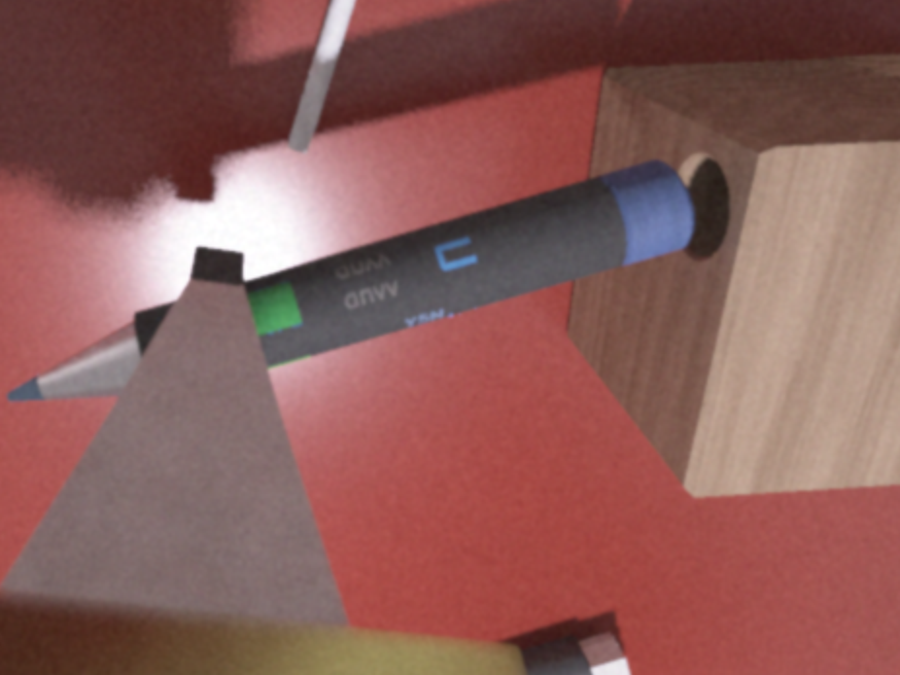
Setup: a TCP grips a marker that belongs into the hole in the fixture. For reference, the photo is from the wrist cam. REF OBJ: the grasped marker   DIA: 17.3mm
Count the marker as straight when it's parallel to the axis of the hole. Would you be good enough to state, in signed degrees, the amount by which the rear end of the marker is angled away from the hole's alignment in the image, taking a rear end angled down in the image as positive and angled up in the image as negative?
+14°
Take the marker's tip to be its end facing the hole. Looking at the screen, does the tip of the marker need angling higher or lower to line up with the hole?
Lower
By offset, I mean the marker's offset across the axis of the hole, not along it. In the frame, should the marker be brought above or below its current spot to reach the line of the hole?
Below
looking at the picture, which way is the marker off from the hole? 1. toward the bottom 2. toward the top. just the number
2
